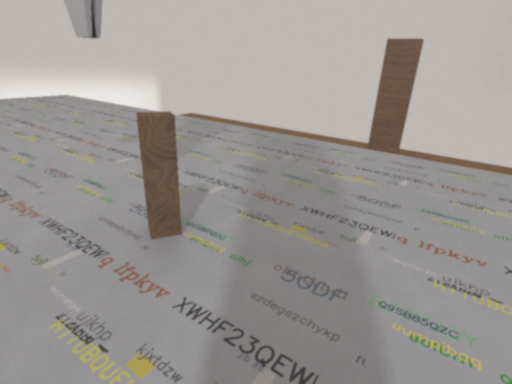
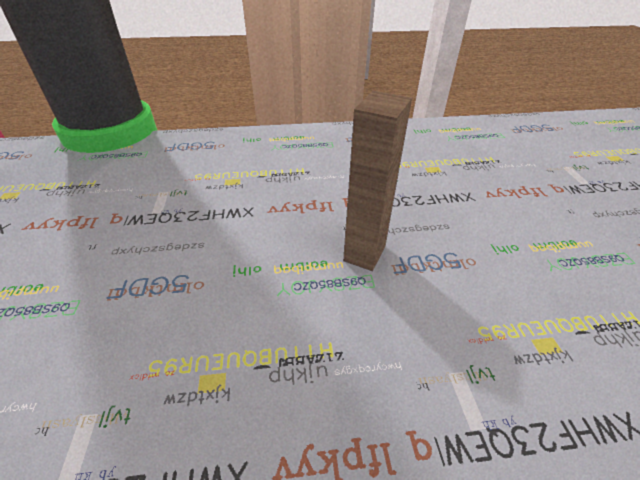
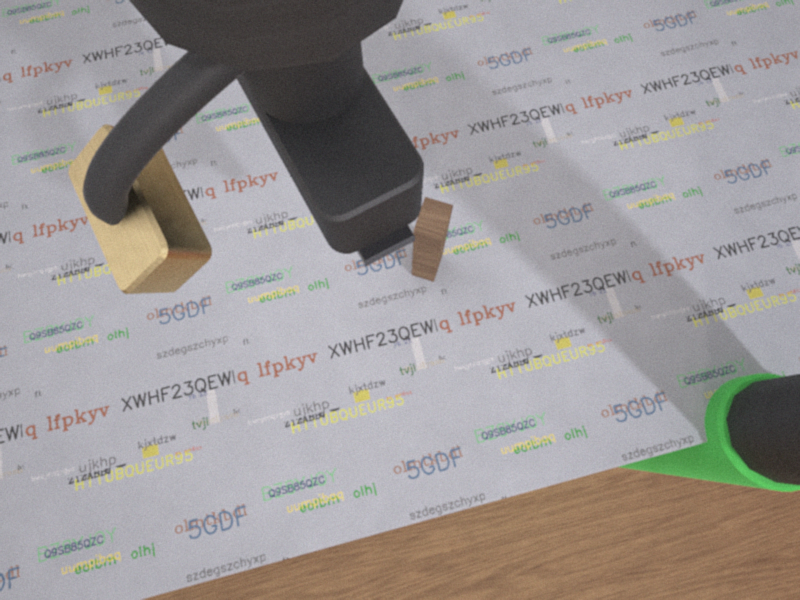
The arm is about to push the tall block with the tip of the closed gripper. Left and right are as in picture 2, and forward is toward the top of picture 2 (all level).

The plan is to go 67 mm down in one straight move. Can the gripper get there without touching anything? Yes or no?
Yes
